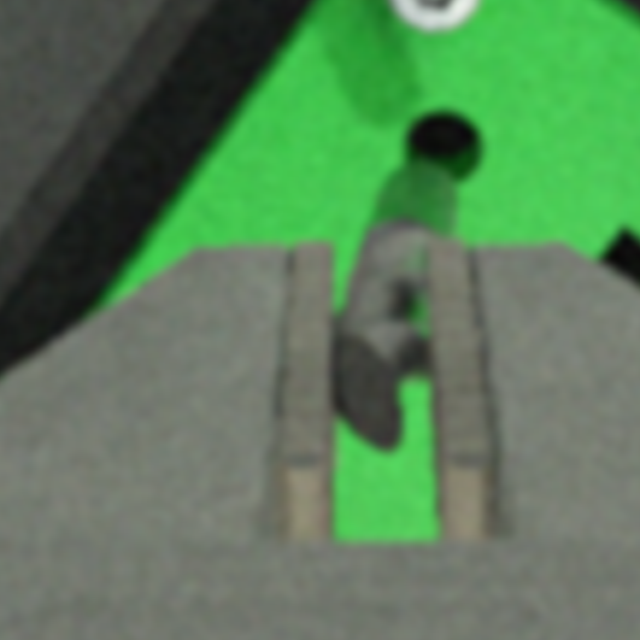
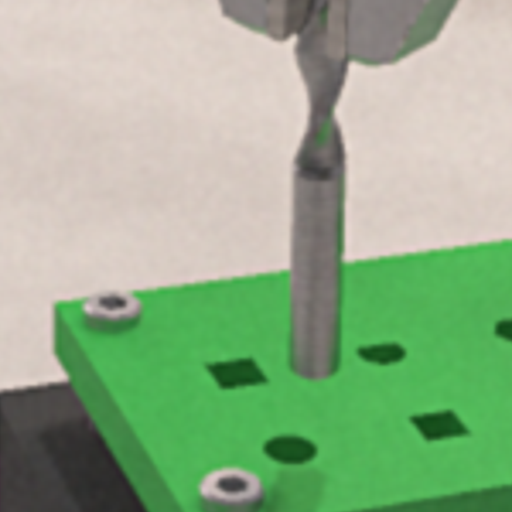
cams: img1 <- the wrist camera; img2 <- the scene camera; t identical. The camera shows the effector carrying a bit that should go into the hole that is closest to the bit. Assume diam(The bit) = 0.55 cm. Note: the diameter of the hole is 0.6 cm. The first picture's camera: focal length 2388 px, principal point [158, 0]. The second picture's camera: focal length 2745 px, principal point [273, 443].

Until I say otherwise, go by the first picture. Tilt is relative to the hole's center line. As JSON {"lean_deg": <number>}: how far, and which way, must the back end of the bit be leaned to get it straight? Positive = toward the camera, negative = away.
{"lean_deg": -8}

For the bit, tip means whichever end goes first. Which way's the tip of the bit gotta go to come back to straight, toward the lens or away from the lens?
Toward

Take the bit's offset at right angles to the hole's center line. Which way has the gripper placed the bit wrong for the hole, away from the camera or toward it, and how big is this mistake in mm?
Away from the camera, 0.7 mm.

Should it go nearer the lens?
Yes

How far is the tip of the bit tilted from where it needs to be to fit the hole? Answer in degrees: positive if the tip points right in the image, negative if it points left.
+2°

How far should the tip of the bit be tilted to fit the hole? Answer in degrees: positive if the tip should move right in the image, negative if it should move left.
-2°

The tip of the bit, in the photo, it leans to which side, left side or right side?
right

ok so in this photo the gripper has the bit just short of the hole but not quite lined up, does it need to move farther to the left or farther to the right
farther to the right

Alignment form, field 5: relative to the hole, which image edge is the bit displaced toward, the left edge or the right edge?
Left edge
